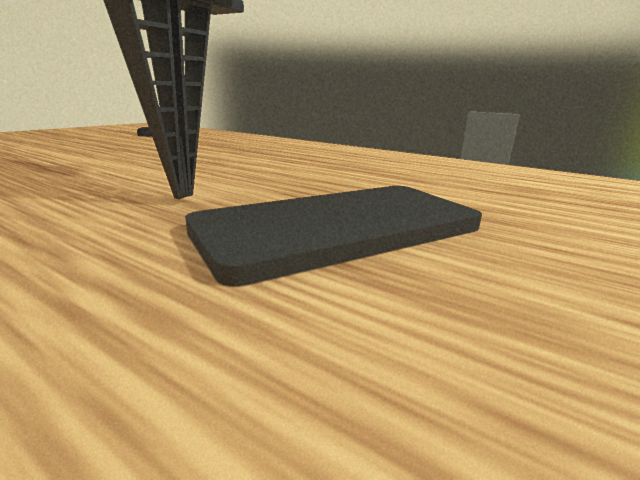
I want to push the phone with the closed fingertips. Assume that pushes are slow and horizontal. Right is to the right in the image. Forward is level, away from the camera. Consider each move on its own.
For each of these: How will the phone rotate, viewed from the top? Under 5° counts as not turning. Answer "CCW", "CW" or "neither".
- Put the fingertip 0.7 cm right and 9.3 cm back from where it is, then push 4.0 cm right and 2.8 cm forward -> neither
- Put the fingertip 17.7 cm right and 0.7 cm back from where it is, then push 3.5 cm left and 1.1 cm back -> neither
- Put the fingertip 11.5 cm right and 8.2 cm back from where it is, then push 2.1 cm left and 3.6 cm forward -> neither
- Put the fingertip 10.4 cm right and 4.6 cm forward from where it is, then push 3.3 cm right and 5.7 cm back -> CW
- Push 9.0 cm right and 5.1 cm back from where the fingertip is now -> CCW
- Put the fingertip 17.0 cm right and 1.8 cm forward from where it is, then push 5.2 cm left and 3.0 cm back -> neither
